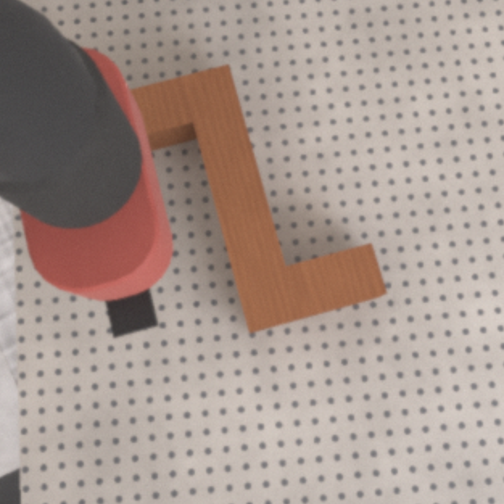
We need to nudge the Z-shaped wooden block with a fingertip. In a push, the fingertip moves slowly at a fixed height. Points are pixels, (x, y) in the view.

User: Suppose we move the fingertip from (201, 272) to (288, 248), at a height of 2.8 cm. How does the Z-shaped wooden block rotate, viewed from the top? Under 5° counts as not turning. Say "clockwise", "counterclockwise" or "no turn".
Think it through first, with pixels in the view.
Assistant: In the view, it goes mostly right.
The center of mass is at (239, 198). Projected to the push's height, it's at (238, 194).
The push's line passes below the center of mass.
Pushing right, below the center of mass, turns it counterclockwise.
Answer: counterclockwise
